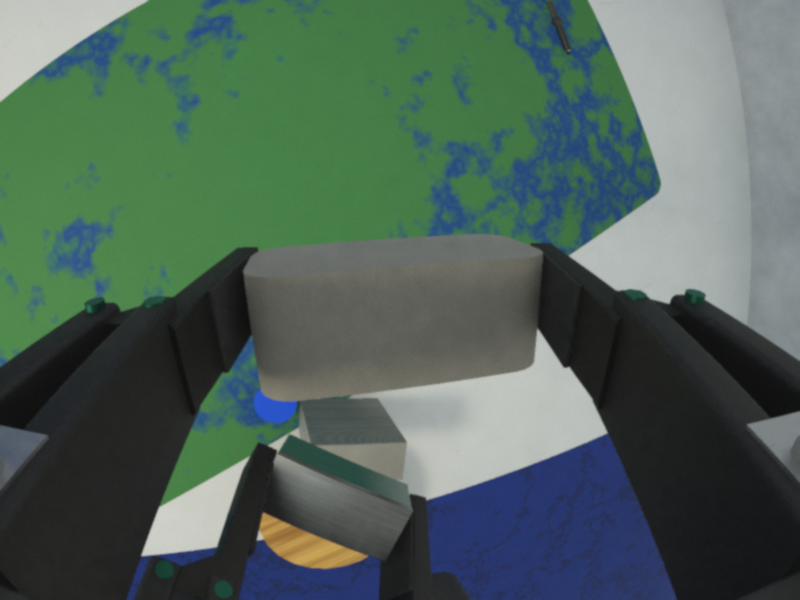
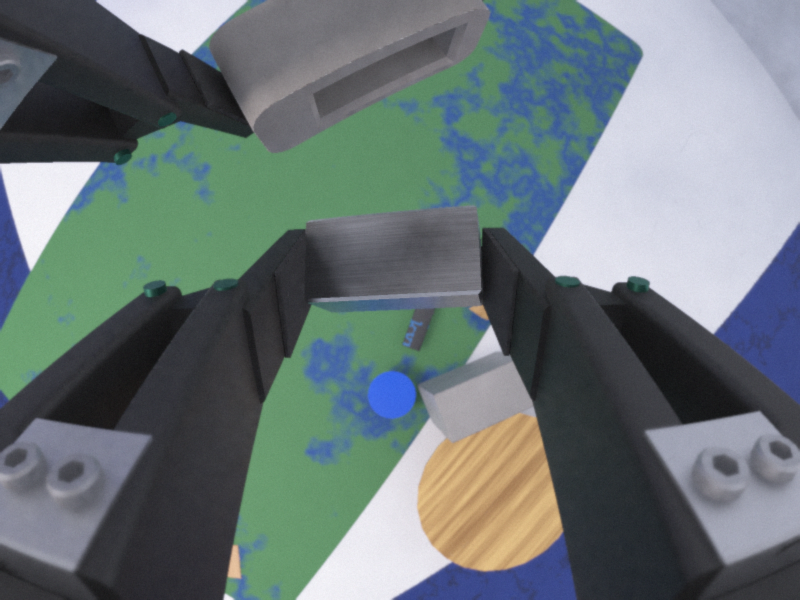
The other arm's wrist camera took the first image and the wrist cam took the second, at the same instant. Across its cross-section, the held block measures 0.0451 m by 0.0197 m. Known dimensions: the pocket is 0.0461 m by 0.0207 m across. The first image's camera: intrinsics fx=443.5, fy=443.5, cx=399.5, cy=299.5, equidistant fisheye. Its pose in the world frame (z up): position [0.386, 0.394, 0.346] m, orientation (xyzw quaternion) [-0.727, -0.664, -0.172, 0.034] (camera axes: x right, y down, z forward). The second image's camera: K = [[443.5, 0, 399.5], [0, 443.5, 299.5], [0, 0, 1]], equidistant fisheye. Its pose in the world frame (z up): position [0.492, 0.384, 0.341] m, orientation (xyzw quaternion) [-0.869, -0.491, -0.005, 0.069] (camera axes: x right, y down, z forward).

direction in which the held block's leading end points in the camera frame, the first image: [0.42, -0.91, 0.02]
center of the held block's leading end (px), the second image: (396,223)
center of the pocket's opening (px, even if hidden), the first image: (410,355)
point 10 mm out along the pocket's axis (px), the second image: (406,101)
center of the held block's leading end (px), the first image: (348,470)

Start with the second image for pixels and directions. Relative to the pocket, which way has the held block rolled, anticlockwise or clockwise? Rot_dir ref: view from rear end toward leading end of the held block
anticlockwise

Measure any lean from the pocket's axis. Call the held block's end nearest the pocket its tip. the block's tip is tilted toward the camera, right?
no

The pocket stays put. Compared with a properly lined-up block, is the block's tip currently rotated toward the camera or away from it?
The tip is rotated 19° away from the camera.
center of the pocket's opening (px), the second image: (389,75)

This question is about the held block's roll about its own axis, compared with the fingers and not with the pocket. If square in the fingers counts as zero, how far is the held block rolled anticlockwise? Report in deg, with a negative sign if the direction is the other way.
+13
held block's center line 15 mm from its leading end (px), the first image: (330,506)
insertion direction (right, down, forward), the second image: [-0.51, -0.86, -0.05]
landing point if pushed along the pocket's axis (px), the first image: (337,361)
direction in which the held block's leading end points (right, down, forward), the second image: [-0.01, -0.98, 0.17]

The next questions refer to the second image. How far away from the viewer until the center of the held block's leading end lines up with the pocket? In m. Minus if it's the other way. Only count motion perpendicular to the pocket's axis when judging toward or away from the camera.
+0.003
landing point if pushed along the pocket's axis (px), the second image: (326,108)

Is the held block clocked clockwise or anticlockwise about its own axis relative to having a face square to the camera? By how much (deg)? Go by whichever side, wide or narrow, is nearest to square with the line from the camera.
anticlockwise, 13°
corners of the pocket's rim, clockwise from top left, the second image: (315,96), (461,28), (449,61), (323,123)
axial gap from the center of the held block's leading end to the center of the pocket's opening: 0.040 m
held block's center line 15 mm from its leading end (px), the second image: (396,276)

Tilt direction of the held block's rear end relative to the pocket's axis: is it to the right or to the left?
left

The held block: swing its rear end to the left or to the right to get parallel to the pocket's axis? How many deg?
right, 27°
